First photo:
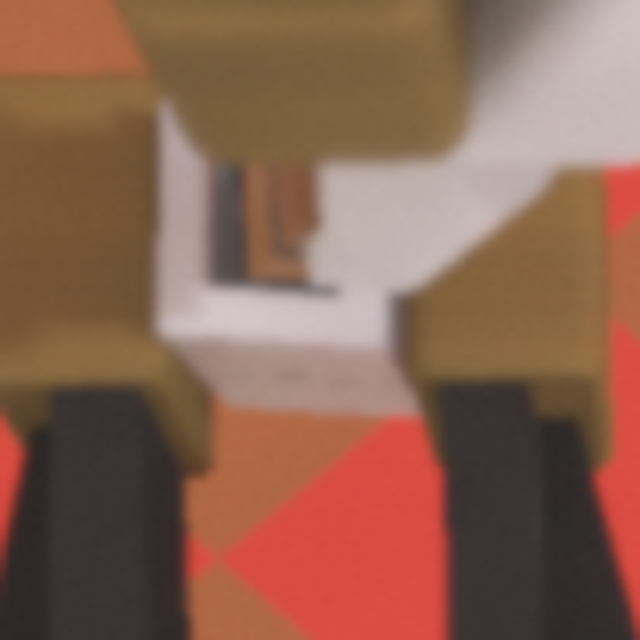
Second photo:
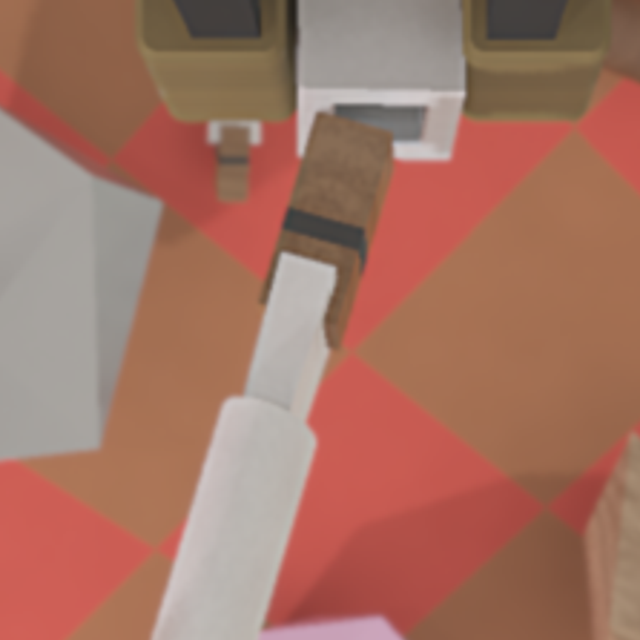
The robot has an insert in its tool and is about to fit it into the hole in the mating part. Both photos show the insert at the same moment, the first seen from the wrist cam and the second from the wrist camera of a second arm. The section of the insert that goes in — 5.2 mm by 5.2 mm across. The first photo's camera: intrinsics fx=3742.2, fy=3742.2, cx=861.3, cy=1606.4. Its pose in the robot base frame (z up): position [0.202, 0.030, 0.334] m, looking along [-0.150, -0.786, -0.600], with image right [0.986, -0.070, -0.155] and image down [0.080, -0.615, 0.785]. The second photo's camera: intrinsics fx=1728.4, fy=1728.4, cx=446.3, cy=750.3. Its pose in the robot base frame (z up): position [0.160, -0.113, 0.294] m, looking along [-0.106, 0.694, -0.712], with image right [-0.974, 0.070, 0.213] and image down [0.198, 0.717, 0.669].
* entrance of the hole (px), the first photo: [273, 222]
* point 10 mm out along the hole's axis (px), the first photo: [243, 177]
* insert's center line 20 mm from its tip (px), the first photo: [390, 135]
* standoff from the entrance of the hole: 0.9 mm
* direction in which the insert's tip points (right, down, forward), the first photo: [-0.32, -0.17, 0.93]
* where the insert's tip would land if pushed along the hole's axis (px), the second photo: [356, 124]
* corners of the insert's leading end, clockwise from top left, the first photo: [242, 159], [356, 164], [361, 283], [248, 280]
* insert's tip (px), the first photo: [302, 222]
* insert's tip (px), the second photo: [356, 138]
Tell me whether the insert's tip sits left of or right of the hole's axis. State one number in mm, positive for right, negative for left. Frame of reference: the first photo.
1.4
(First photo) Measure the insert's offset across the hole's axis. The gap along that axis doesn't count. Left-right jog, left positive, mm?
1.4 mm
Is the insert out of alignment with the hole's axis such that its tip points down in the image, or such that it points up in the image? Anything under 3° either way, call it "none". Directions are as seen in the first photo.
none
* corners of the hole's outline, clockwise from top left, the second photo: [334, 104], [427, 106], [420, 145], [331, 143]
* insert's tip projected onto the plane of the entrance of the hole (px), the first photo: [305, 226]
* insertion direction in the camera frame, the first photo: [-0.03, -0.17, 0.99]
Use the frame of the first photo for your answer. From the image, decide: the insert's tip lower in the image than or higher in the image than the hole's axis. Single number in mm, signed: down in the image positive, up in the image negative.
0.2
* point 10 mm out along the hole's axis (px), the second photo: [381, 274]
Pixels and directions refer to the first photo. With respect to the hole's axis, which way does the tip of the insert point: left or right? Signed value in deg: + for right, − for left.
-17
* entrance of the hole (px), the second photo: [378, 125]
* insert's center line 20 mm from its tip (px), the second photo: [270, 425]
